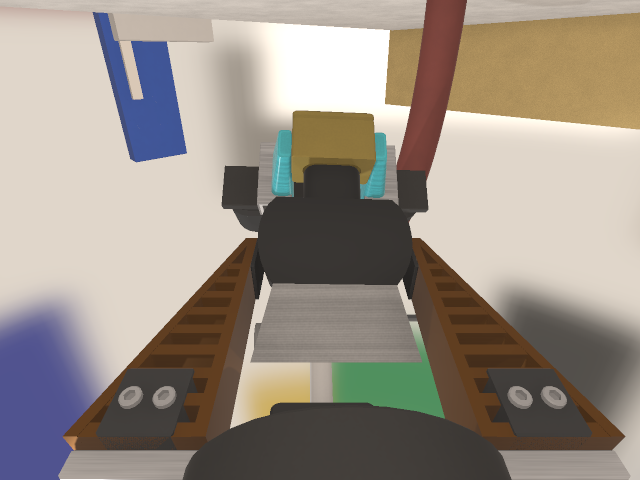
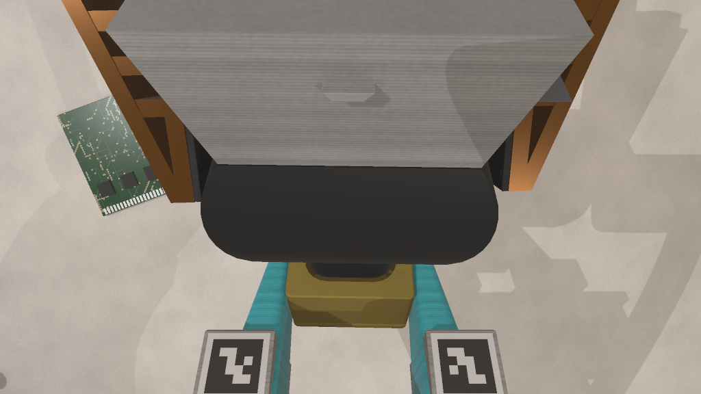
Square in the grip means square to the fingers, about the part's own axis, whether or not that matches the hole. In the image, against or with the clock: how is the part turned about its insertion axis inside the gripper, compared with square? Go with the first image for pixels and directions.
with the clock
